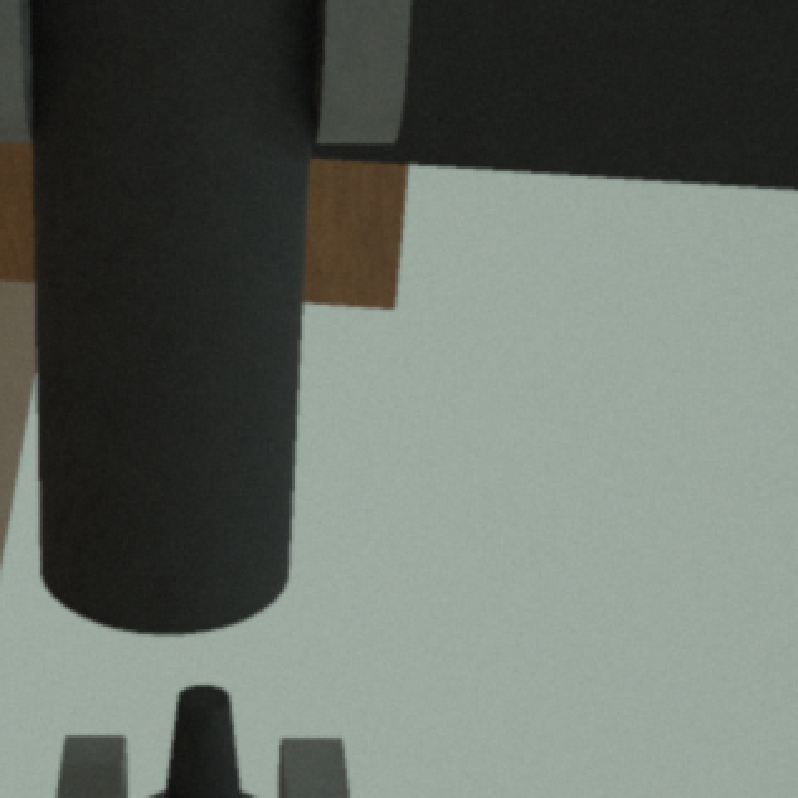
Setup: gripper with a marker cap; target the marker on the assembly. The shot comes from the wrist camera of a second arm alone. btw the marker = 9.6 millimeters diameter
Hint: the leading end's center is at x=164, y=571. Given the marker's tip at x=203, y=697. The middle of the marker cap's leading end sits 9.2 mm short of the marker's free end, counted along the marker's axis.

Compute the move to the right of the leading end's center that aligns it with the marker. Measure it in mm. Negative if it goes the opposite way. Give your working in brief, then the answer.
Leading end at x=164, y=571, marker at x=203, y=697
Gap along the axis ≈ 9.2 mm
Pushed straight on, it lands at x=165, y=723
Its miss has a component of 38.8 px to the left
Scale that way ≈ 18.51 px/mm
Offset = 38.8 / 18.51 = 2.1 mm
=> 2.1
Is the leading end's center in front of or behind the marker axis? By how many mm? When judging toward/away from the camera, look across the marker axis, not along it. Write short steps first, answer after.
Leading end at x=164, y=571, marker at x=203, y=697
Gap along the axis ≈ 9.2 mm
Pushed straight on, it lands at x=165, y=723
Its miss has a component of 25.8 px toward the viewer
Scale that way ≈ 9.73 px/mm
Offset = 25.8 / 9.73 = 2.7 mm
=> in front, 2.7 mm
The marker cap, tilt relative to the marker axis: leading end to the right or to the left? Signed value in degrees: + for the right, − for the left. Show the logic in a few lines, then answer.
Leading end at x=164, y=571
20 mm back along its center line: x=170, y=204
If it were straight, that would be at x=164, y=197
The difference has a component of 6.4 px to the right
At about 21.28 px/mm, that's 6.4 / 21.28 = 0.3 mm
Its rear end leans asin(0.3 / 20) = 1° that way, so its leading end points to the left
=> -1
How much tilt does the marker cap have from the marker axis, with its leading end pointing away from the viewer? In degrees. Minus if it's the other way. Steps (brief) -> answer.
Leading end at x=164, y=571
20 mm back along its center line: x=170, y=204
If it were straight, that would be at x=164, y=197
The difference has a component of 6.6 px toward the viewer
At about 6.72 px/mm, that's 6.6 / 6.72 = 1.0 mm
Its rear end leans asin(1.0 / 20) = 3° that way, so its leading end points away from the viewer
=> 3
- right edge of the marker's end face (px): x=230, y=698
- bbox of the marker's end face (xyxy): [177, 684, 230, 711]
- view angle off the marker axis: 59 degrees
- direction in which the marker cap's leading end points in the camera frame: [-0.01, 0.86, 0.51]
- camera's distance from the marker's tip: 11.7 cm
